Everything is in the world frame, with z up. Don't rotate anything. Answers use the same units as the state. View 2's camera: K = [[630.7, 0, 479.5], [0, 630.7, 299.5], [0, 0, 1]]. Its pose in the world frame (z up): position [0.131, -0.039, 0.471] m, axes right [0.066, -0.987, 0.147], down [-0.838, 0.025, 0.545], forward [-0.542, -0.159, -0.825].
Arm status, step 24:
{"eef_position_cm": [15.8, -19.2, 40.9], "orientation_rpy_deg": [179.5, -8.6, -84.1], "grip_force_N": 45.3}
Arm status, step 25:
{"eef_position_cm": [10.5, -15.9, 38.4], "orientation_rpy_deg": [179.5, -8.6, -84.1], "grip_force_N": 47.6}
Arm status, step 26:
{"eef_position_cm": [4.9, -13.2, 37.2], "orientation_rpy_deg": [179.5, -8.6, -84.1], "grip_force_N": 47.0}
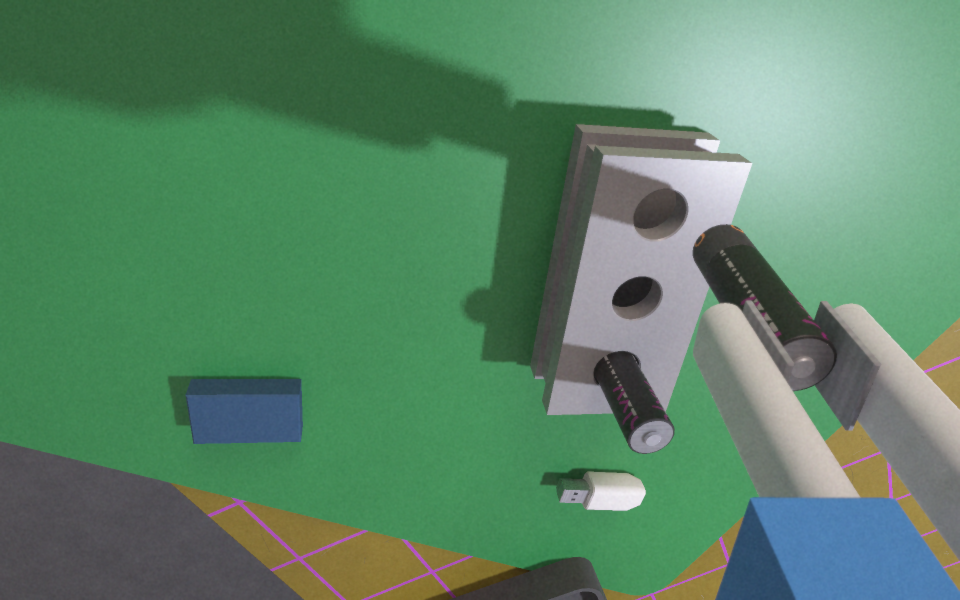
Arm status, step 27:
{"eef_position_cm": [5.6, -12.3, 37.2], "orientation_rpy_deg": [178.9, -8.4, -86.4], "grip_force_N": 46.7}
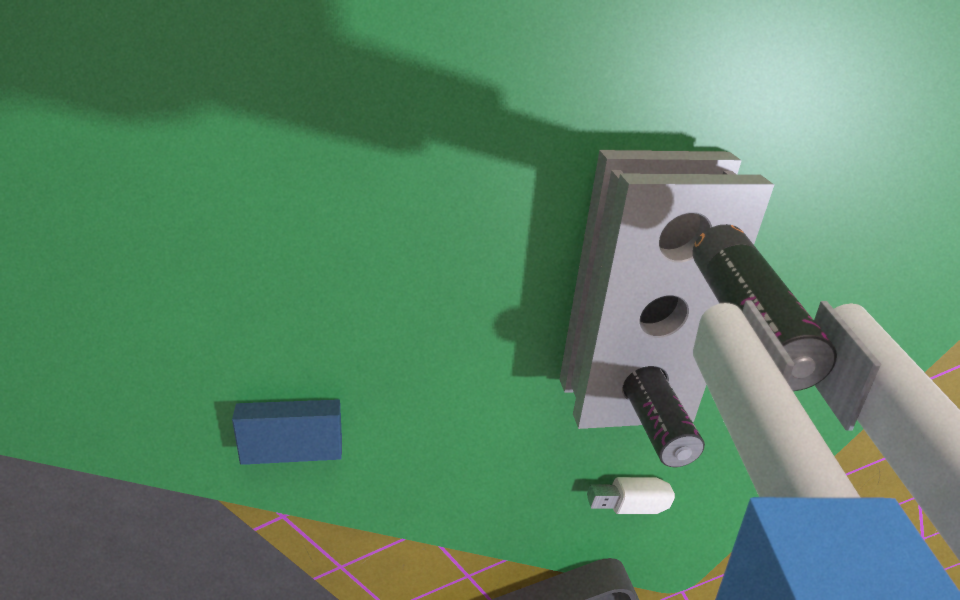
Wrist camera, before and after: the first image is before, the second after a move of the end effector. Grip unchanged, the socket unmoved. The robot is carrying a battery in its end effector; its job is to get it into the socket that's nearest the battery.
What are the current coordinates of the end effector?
[5.6, -12.3, 37.2]
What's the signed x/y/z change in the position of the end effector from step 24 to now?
[-10.2, 6.9, -3.7]
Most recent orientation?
[178.9, -8.4, -86.4]
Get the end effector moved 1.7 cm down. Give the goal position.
[5.6, -12.3, 35.5]
